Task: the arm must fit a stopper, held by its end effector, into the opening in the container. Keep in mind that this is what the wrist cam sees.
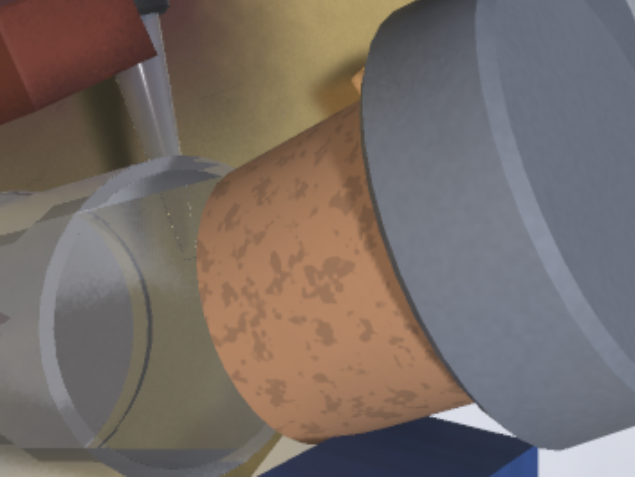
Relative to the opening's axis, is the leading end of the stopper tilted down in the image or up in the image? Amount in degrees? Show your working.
Leading end at (292, 298)
30 mm back along its center line: (593, 174)
If it were straight, that would be at (543, 264)
The difference has a component of 86.5 px up in the image
At about 13.67 px/mm, that's 86.5 / 13.67 = 6.3 mm
Its rear end leans asin(6.3 / 30) = 12° that way, so its leading end points down in the image
Answer: down, 12°

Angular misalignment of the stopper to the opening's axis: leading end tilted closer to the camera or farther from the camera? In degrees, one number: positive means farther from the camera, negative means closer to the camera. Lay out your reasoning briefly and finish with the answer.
If it were straight, the stopper would be seen about 36° from end-on
It's seen about 56° from end-on
Its rear end leans 56 - 36 = 20° farther from the camera, so its leading end points closer to the camera
Answer: -20

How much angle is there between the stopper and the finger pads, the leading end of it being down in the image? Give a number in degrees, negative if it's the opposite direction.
25

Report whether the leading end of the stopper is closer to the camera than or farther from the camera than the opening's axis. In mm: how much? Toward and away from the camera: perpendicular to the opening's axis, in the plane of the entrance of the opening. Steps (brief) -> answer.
Leading end at (292, 298), opening at (189, 313)
Gap along the axis ≈ 16.7 mm
Pushed straight in, it lands at (188, 312)
Its miss has a component of 0.9 px closer to the camera
Scale that way ≈ 9.18 px/mm
Offset = 0.9 / 9.18 = 0.1 mm
Answer: closer, 0.1 mm

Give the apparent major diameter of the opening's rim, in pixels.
299 px

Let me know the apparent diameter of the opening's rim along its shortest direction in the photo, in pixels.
250 px

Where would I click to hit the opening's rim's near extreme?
(53, 332)
